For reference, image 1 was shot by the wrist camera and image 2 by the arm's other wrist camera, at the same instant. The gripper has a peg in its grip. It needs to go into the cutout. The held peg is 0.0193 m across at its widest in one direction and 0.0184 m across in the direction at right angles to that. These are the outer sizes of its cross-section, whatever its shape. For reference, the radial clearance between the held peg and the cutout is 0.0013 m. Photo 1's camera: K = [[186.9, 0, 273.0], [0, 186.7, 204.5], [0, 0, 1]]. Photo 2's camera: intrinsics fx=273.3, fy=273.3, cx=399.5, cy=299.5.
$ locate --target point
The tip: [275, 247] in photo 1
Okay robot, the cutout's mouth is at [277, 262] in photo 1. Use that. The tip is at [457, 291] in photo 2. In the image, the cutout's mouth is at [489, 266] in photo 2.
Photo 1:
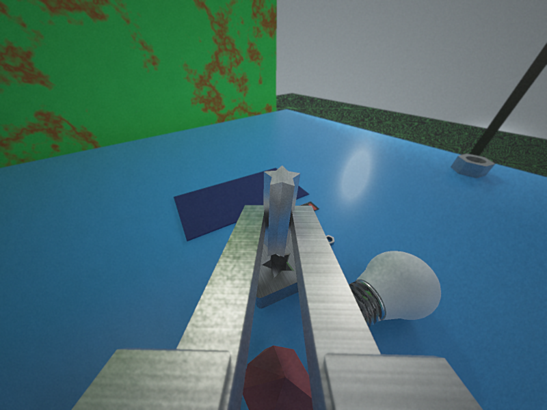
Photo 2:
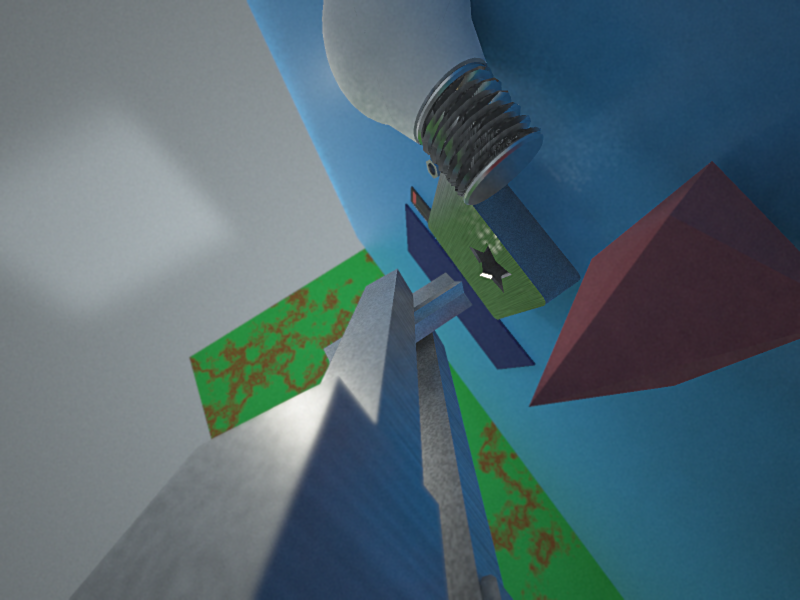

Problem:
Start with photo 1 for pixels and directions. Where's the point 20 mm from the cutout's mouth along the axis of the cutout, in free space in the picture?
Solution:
[278, 246]
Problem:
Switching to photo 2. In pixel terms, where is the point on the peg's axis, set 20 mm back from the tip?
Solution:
[422, 314]
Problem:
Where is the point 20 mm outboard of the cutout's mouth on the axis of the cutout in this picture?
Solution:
[454, 290]
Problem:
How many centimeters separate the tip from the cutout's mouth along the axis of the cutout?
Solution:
1.85 cm
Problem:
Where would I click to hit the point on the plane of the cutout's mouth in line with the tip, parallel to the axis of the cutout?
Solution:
[489, 269]
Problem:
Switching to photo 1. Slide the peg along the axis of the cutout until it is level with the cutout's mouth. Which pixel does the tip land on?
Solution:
[275, 261]
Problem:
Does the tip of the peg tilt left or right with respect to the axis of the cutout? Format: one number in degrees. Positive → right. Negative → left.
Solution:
-3
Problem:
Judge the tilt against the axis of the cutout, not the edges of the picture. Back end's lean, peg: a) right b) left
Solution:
a
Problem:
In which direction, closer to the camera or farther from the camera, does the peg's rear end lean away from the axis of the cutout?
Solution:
Closer
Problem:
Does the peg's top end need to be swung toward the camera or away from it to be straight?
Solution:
The top end needs to be swung away from the camera.
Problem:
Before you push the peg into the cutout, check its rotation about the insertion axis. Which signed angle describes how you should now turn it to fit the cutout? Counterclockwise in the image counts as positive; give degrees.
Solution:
+25°
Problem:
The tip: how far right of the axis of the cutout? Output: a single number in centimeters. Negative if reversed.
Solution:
-0.17
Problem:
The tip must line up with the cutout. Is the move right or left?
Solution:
Right
